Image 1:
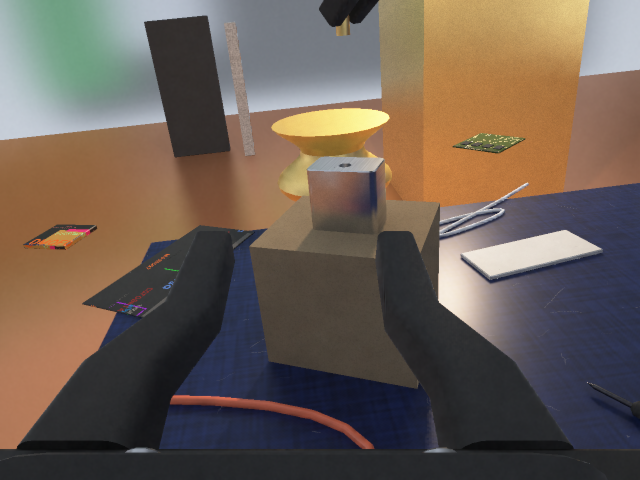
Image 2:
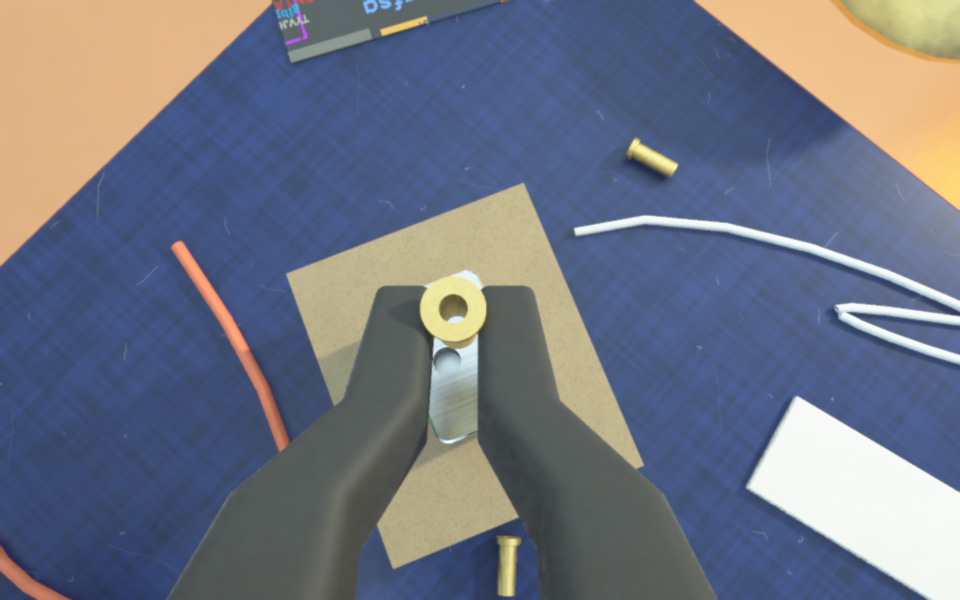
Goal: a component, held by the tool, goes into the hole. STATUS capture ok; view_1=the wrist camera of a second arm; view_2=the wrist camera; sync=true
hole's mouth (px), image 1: x=344, y=165
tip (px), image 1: x=343, y=35
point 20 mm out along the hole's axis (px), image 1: x=342, y=123
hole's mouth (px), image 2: x=447, y=361
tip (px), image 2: x=457, y=328
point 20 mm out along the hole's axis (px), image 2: x=442, y=351
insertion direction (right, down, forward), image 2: [0.00, 0.17, 0.98]
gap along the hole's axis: 57.1 mm
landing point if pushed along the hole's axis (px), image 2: x=464, y=364
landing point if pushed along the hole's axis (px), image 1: x=351, y=163

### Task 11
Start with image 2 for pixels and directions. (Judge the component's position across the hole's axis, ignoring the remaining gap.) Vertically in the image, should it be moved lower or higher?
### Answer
Higher

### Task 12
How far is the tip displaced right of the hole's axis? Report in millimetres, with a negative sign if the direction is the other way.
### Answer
+3.9

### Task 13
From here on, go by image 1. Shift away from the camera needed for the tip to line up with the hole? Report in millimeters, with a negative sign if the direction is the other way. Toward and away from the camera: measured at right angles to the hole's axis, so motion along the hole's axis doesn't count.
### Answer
-2.5

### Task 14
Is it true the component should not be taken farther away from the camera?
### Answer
Yes
